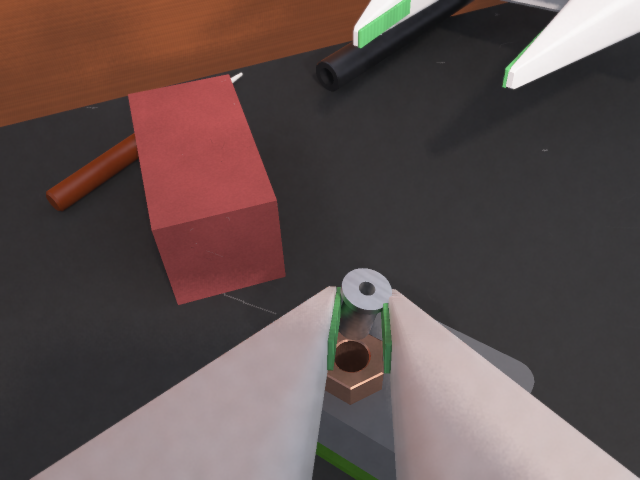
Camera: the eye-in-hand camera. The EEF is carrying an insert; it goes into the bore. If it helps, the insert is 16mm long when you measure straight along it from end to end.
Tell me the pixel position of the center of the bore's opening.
(351, 355)
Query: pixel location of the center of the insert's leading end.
(353, 325)
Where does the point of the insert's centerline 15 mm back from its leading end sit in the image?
(365, 292)
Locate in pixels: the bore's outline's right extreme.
(369, 356)
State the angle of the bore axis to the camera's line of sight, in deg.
30°
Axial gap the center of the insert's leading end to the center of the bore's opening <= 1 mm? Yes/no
no
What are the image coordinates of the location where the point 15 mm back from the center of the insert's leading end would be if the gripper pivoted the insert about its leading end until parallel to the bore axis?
(354, 291)
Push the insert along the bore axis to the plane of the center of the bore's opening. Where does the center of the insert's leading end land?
(353, 341)
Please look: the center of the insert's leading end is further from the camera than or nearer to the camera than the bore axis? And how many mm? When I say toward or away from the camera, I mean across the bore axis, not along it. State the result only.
further, 4.3 mm
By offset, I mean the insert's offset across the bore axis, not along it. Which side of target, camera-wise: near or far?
Far.
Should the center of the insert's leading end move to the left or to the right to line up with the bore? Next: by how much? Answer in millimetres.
left, 0.4 mm
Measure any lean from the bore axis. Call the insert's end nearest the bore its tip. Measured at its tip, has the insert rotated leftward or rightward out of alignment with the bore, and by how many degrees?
Leftward, 11°
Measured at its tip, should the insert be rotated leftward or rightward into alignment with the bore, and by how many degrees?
Rightward, 11°
